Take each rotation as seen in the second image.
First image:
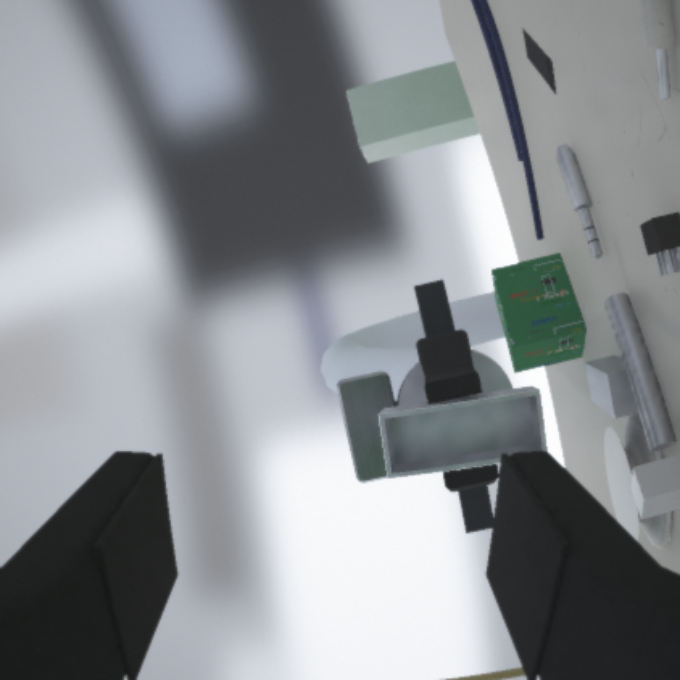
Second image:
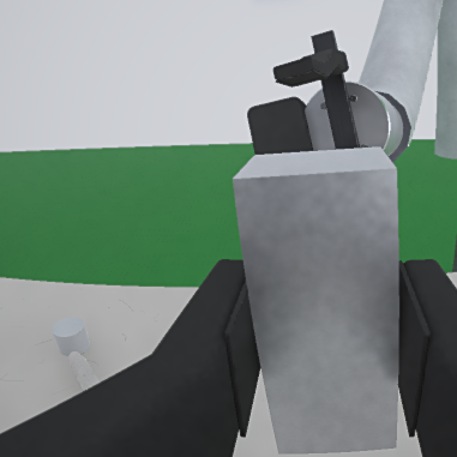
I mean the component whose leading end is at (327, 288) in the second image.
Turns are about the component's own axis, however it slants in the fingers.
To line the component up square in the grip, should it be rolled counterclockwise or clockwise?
clockwise
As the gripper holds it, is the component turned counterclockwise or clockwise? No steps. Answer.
counterclockwise
